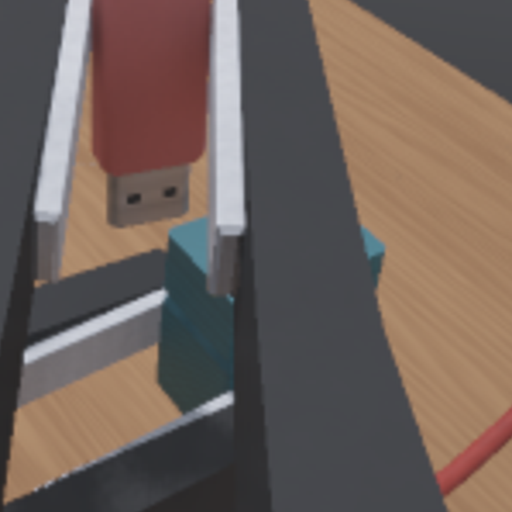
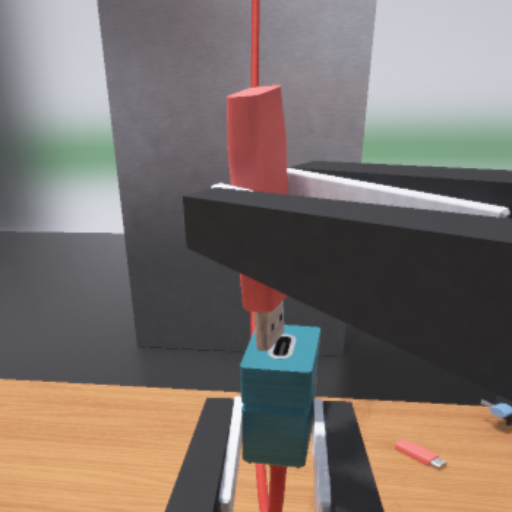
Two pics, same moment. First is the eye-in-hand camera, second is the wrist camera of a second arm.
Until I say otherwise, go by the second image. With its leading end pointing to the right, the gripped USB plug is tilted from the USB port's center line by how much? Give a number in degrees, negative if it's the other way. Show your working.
Leading end at (271, 340)
30 mm back along its center line: (256, 130)
If it were straight, that would be at (274, 129)
The difference has a component of 17.7 px to the left
At about 7.6 px/mm, that's 17.7 / 7.6 = 2.3 mm
Its back end leans asin(2.3 / 30) = 4° that way, so its leading end points to the right
Answer: 4
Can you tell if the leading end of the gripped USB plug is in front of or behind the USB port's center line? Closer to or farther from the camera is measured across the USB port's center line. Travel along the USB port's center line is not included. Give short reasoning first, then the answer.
The second image: leading end at (271, 340), USB port at (282, 346)
The first image: leading end at (147, 217), USB port at (276, 239)
Let g be the gap along the axis, d the offset away from the second image's camera, and s the offset to the right in the second image
s ≈ -2.1 mm
In the second image it looks 0.9 mm out along the axis: 0.89 g + 0.45 d = 0.9
In the first image it looks -12.5 mm across the axis (right is positive): 0.66 d + 0.75 s = -12.5
Solving: g = 9.4 mm, d = -16.6 mm
Answer: In front
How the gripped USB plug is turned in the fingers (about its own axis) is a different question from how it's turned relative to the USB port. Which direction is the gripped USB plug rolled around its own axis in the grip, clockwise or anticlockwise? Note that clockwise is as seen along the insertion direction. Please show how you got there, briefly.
Across its leading end, its midline runs from (264, 339) to (278, 341)
Square in the fingers, that would run from (265, 338) to (276, 342)
So it's rolled about 21° anticlockwise
Answer: Anticlockwise
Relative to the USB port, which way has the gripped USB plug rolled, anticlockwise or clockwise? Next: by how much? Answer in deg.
Clockwise, 12 degrees
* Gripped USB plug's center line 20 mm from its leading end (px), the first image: (150, 31)
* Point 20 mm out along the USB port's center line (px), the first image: (300, 80)
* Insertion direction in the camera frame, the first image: [0.00, 0.80, 0.60]
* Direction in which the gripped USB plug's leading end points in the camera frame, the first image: [0.04, 0.84, 0.54]
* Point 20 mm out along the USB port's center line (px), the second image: (285, 241)
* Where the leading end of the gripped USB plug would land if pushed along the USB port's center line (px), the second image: (270, 389)
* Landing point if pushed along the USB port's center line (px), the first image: (142, 289)
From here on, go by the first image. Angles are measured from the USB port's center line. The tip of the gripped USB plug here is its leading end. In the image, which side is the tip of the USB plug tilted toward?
Right
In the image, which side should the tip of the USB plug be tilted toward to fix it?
Left
